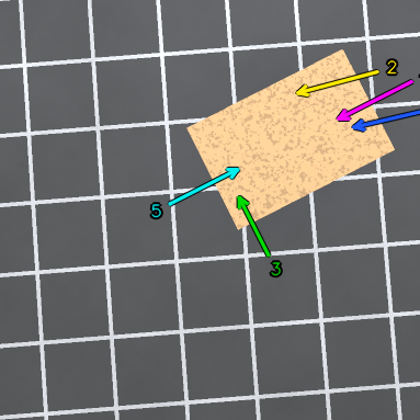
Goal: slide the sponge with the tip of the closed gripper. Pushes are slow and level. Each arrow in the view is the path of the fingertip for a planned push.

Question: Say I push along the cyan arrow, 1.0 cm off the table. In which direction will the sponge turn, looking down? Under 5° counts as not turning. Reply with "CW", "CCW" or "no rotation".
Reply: no rotation
